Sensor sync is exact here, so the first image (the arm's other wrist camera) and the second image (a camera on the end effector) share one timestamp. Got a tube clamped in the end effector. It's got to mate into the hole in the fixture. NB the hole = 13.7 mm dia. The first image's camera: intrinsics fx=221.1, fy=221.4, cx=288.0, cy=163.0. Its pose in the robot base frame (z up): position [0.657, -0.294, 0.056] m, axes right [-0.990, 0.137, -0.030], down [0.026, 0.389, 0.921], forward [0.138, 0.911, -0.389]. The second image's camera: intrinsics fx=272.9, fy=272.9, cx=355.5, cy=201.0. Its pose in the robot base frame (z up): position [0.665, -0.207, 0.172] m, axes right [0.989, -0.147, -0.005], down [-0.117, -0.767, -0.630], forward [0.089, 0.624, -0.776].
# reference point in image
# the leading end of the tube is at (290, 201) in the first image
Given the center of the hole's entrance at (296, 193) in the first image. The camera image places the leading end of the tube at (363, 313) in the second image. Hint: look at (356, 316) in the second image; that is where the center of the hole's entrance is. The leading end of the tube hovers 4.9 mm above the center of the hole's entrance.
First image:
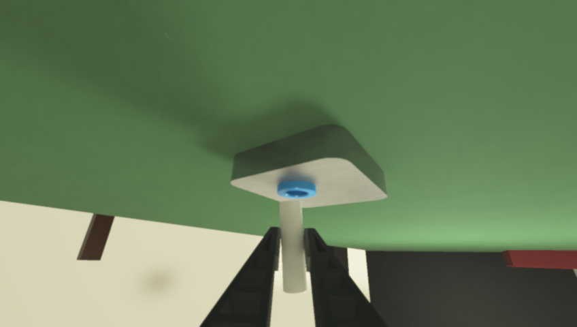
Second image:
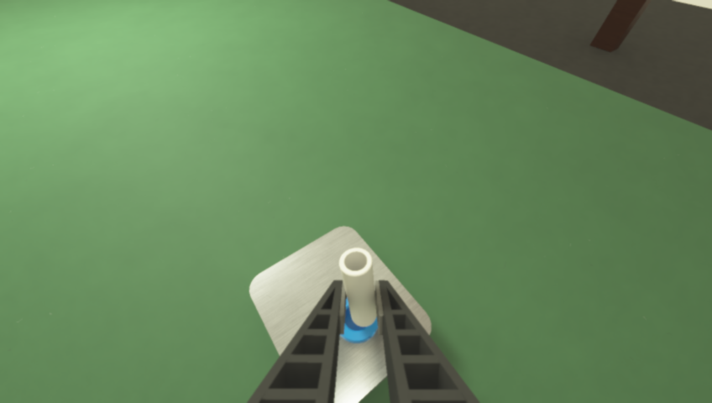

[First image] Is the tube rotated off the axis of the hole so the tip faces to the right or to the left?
Left
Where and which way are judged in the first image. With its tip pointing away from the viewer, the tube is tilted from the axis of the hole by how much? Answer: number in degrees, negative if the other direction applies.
-8
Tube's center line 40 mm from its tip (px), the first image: (294, 275)
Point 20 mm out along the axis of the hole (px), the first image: (296, 228)
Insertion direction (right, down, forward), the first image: [0.03, -0.92, 0.39]
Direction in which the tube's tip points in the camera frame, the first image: [-0.05, -0.96, 0.26]
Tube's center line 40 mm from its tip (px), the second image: (357, 271)
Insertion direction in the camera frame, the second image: [0.00, 0.63, 0.78]
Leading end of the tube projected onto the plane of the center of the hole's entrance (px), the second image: (363, 316)
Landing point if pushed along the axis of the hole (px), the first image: (290, 193)
